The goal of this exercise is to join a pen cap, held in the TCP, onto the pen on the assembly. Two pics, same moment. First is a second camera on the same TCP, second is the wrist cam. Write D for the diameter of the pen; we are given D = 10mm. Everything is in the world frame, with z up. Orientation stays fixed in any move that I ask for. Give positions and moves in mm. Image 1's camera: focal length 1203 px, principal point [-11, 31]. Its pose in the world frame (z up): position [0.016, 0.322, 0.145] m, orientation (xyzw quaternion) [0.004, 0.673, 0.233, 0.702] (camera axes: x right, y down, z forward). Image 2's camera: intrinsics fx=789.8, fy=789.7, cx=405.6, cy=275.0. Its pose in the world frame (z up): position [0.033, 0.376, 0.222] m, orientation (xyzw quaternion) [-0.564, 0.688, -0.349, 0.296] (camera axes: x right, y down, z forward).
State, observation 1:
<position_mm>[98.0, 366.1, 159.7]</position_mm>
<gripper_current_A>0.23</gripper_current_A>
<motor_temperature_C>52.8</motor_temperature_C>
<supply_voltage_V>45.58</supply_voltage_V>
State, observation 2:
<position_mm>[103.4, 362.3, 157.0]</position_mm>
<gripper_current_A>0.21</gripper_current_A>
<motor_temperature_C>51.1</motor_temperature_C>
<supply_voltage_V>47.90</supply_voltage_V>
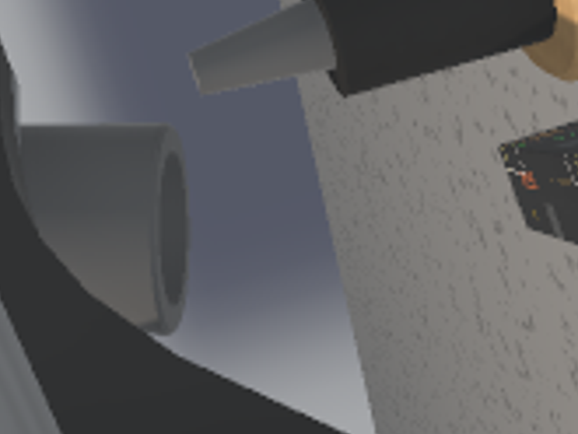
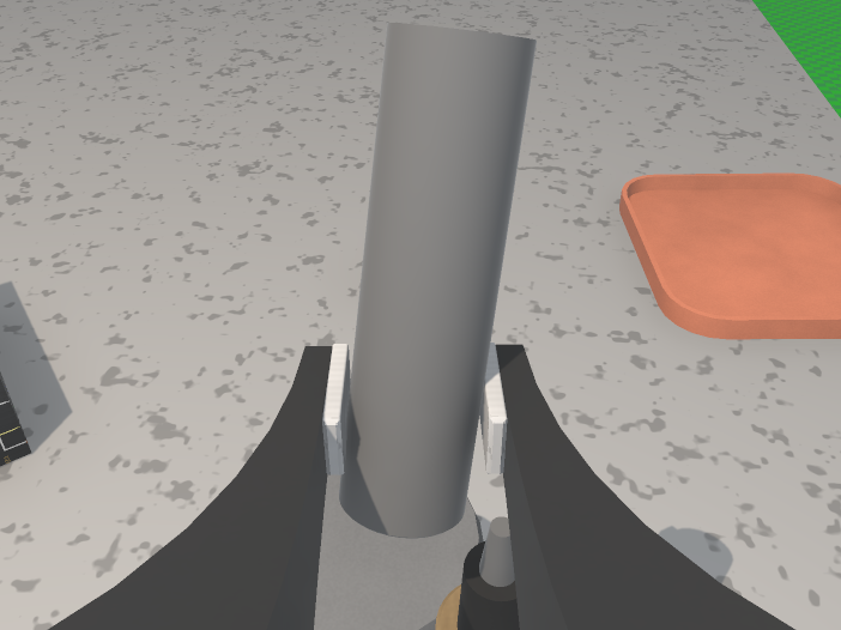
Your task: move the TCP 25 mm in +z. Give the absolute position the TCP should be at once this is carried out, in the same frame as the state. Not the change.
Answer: [103.4, 362.3, 182.0]
